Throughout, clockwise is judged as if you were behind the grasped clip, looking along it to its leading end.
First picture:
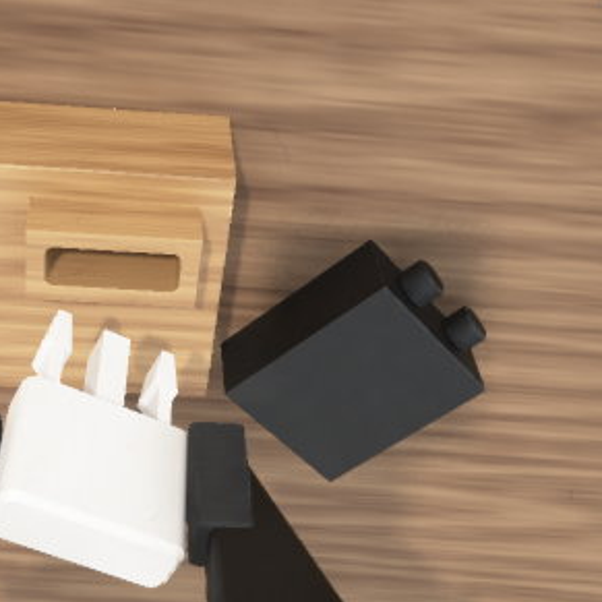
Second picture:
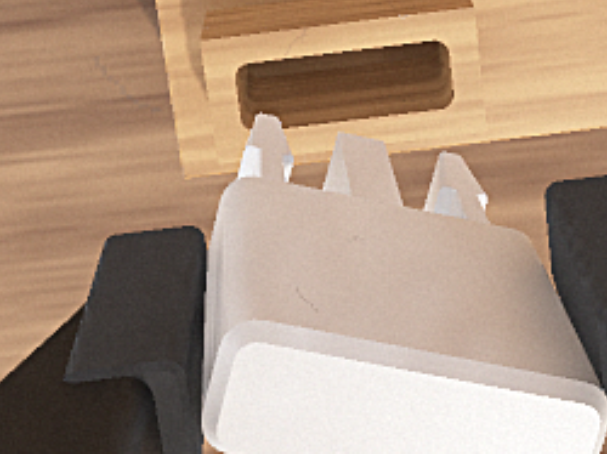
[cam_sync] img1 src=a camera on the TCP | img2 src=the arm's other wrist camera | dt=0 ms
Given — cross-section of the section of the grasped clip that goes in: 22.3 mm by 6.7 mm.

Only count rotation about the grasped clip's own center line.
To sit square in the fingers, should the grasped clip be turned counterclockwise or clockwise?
Counterclockwise
